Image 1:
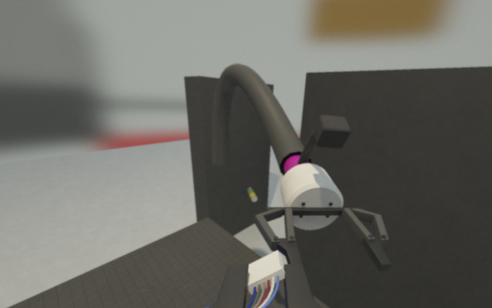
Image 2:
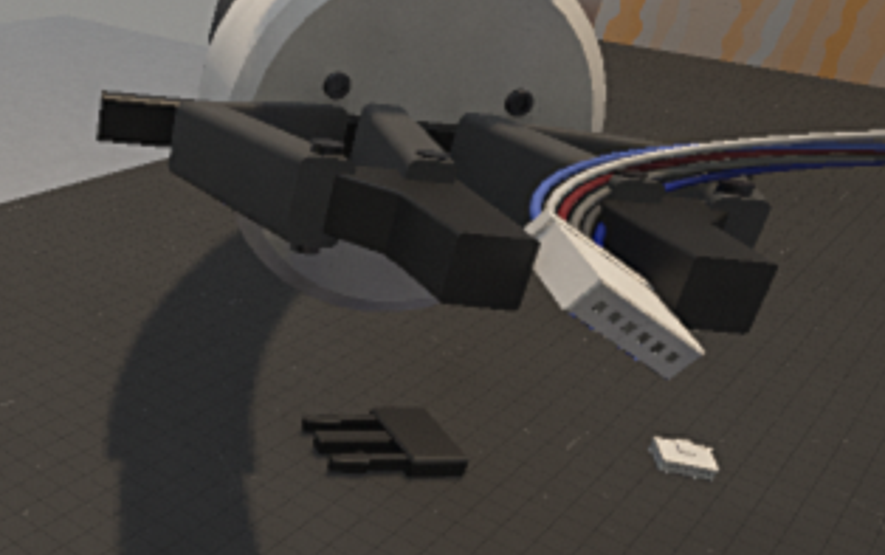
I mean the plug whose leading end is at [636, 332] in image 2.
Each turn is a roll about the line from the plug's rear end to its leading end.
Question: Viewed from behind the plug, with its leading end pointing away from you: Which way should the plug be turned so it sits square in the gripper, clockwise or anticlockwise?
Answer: clockwise

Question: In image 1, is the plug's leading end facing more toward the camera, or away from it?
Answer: away

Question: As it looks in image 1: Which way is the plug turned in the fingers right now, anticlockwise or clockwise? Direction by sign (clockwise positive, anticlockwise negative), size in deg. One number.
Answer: -28.4

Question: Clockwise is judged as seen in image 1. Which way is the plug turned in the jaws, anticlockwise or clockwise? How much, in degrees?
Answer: 28.4 degrees anticlockwise
